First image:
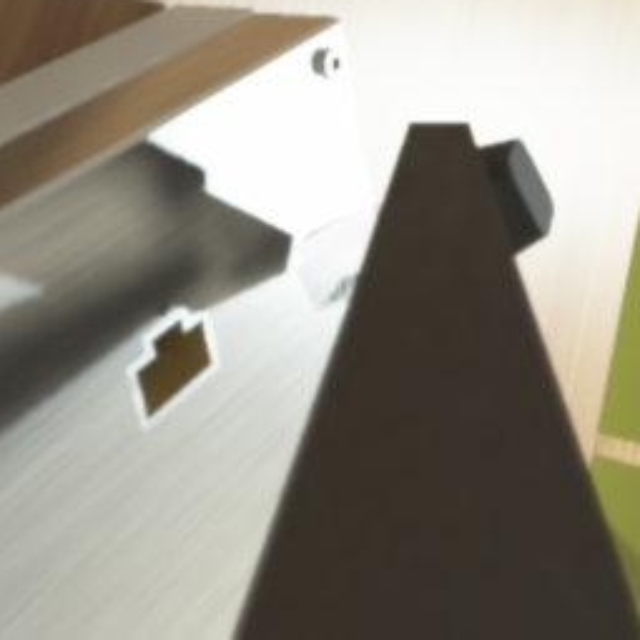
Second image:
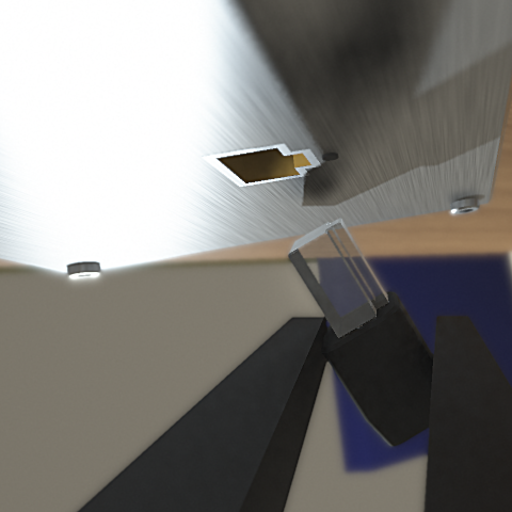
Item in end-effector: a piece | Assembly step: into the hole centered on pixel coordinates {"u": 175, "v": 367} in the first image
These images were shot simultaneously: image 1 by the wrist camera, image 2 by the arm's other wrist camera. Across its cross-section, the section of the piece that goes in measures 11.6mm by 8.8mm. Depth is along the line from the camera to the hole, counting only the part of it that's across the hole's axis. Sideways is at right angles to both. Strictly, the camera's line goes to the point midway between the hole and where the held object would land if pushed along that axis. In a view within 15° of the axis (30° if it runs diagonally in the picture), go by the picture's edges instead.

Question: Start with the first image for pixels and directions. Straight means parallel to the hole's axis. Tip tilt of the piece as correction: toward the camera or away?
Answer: As correction, the tip should be tilted 3.3° away from the camera.
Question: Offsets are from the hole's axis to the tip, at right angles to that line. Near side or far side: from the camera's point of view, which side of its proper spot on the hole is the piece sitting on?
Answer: Far side
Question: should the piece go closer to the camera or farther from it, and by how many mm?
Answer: closer to the camera, 18 mm
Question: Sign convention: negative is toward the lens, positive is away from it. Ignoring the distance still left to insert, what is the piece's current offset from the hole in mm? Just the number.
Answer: 18
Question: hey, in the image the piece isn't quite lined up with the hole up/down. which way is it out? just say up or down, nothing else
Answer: up
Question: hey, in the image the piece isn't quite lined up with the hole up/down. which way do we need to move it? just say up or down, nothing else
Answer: down
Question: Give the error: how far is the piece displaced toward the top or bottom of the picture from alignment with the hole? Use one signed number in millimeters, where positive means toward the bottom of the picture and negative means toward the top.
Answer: -16 mm
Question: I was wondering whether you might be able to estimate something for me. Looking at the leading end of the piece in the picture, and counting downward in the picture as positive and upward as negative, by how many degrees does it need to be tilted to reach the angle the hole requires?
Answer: -29.2°
